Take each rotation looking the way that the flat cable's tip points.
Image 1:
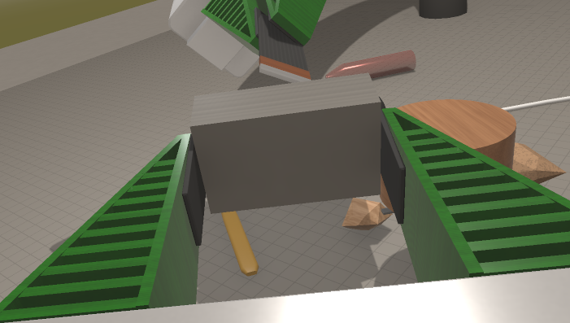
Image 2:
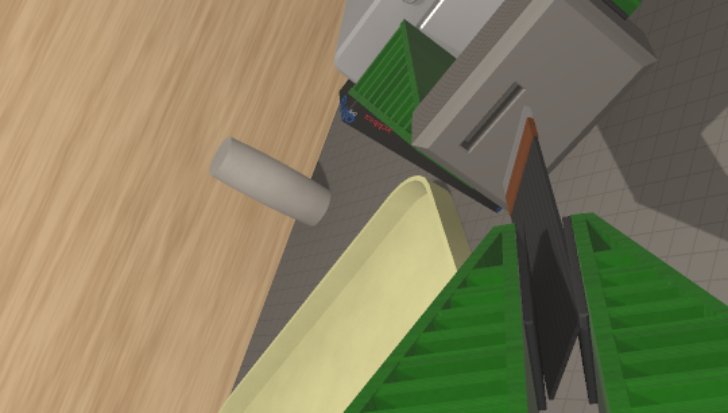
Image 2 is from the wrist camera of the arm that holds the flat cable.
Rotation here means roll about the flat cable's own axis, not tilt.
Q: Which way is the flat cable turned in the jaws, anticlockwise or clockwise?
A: Clockwise

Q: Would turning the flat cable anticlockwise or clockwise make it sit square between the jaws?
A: Anticlockwise

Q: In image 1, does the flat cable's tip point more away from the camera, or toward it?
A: Toward
